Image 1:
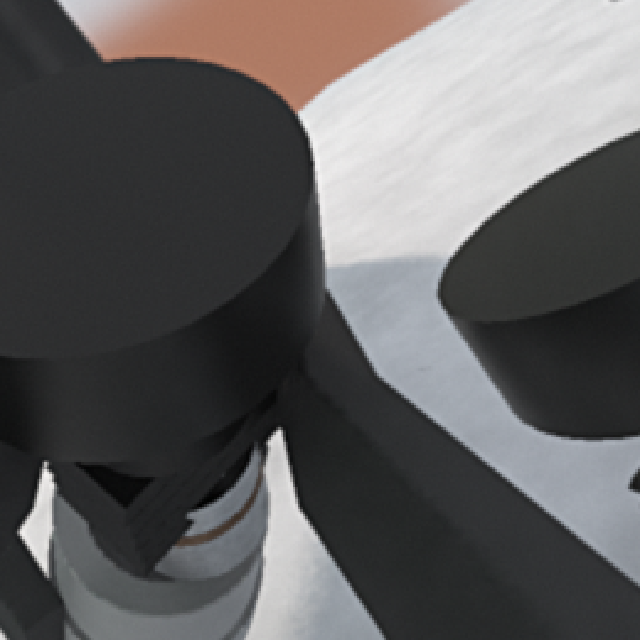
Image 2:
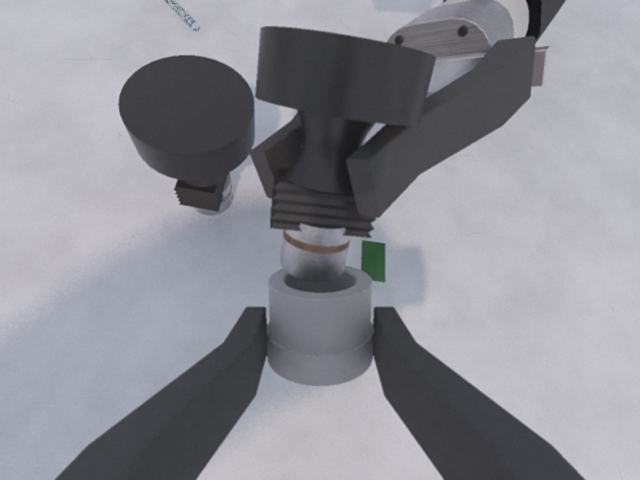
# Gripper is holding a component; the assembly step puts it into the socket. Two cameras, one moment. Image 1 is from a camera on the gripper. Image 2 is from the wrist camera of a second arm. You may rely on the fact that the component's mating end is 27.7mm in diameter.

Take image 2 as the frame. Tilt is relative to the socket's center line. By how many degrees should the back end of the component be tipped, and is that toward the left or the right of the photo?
9°, toward the left.

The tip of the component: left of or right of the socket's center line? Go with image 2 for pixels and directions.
Left

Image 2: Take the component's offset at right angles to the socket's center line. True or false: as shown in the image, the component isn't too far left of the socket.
False

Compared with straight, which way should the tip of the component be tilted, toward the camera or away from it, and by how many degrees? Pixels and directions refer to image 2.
Toward the camera, 10°

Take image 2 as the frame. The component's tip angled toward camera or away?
away

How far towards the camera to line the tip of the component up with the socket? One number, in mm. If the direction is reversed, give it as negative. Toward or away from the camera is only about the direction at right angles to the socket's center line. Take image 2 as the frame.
+7

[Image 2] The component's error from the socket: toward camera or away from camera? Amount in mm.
Away from camera, 7 mm.

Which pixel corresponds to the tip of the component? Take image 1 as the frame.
(198, 509)

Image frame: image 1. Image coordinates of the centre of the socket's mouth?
(161, 500)

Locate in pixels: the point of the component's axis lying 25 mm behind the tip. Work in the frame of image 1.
(175, 434)

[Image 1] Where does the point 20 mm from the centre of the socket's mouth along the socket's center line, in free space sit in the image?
(165, 446)

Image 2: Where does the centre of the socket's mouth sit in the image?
(320, 278)

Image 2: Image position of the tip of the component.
(311, 265)

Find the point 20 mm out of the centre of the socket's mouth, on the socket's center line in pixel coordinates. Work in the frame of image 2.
(320, 231)

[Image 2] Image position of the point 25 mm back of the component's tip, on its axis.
(320, 211)

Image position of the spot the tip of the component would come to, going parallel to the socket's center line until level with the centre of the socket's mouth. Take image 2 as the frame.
(311, 272)

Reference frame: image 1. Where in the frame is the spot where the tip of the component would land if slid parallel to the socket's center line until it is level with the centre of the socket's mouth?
(197, 517)

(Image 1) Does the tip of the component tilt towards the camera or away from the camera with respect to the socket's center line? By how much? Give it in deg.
1° towards

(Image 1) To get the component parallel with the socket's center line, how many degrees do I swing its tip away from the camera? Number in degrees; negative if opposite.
+1
